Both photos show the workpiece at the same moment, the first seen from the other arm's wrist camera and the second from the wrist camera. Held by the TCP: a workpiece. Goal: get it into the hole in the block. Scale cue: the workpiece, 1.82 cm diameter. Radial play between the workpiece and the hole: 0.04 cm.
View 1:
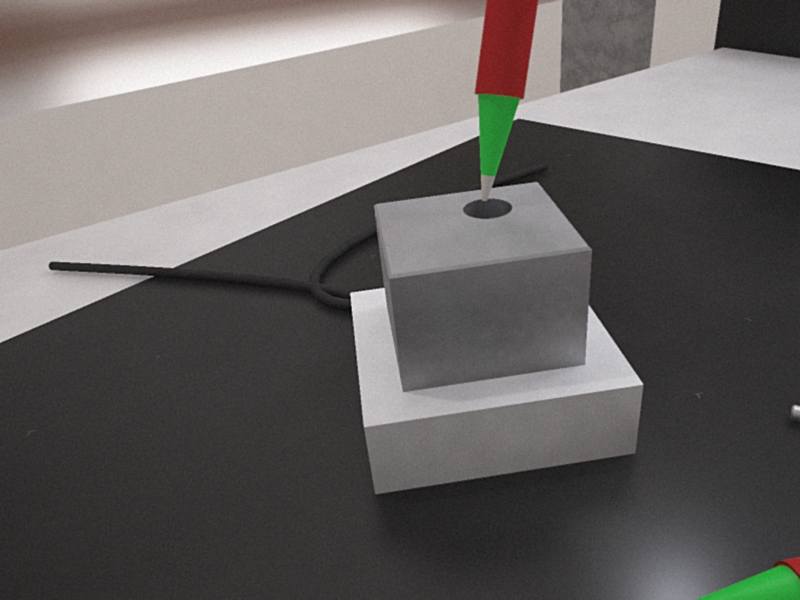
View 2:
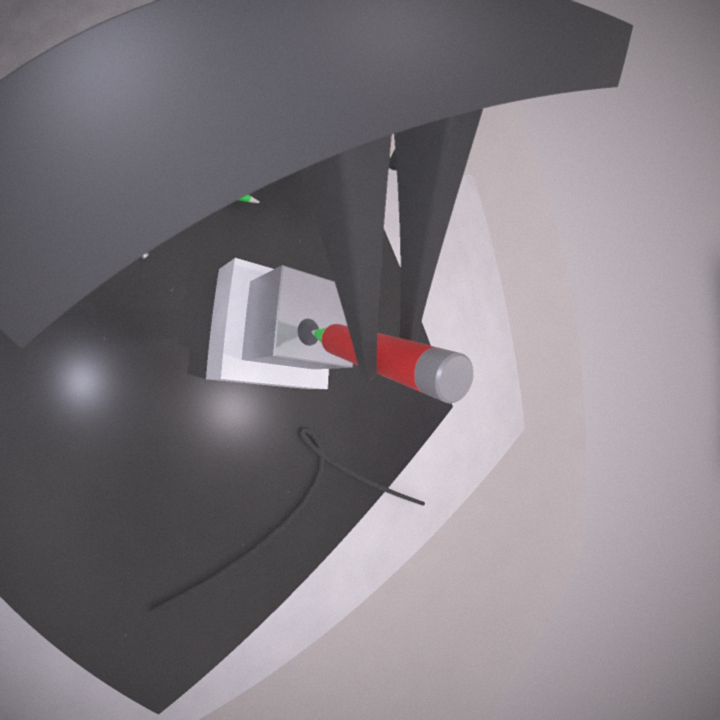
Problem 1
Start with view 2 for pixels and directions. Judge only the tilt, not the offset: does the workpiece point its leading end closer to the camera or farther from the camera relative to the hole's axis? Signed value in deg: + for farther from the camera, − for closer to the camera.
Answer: 18
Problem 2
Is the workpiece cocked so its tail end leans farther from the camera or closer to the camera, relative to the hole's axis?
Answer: Closer
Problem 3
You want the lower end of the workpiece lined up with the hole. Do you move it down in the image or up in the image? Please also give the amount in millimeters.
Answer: Up, 0.3 mm
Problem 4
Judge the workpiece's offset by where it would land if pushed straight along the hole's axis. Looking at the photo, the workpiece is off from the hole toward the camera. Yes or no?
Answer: No
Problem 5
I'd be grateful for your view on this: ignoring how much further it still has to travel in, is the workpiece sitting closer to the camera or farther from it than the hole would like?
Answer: farther
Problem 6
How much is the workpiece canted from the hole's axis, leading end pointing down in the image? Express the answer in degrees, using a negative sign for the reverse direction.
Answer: -10
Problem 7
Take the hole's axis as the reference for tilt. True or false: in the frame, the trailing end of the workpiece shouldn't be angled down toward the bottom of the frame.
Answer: True
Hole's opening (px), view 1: (487, 208)
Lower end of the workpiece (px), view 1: (484, 200)
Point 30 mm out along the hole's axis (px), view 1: (485, 132)
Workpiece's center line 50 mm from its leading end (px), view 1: (503, 63)
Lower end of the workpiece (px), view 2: (312, 331)
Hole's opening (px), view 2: (308, 332)
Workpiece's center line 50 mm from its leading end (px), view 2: (344, 341)
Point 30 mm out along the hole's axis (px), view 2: (336, 326)
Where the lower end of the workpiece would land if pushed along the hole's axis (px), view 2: (310, 332)
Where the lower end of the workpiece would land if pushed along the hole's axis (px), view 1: (484, 208)
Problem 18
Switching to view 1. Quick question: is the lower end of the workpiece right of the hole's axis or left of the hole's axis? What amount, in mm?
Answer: Left, 1.0 mm
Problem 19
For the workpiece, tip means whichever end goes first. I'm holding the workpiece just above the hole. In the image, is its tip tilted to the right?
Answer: No
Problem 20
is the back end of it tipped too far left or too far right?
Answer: right
